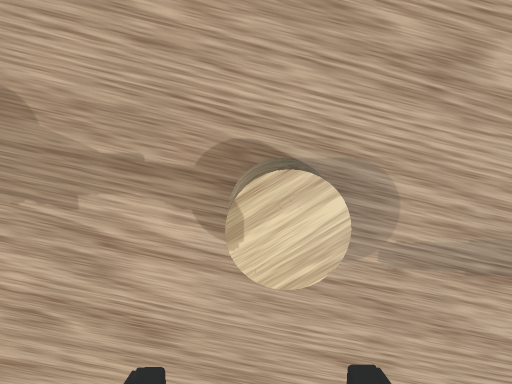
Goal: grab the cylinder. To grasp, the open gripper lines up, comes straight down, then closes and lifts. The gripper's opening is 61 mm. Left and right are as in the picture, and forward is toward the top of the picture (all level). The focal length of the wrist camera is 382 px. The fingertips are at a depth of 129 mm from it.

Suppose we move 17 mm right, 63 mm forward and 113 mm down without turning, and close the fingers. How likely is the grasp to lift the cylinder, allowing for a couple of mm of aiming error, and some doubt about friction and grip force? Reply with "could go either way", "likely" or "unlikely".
unlikely

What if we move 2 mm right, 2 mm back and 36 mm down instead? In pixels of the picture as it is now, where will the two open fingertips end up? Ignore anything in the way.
(188, 329) and (329, 327)

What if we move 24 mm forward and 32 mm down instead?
(179, 278) and (329, 276)

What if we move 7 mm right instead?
(188, 383) and (367, 381)

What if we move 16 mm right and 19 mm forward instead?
(211, 334) and (396, 332)
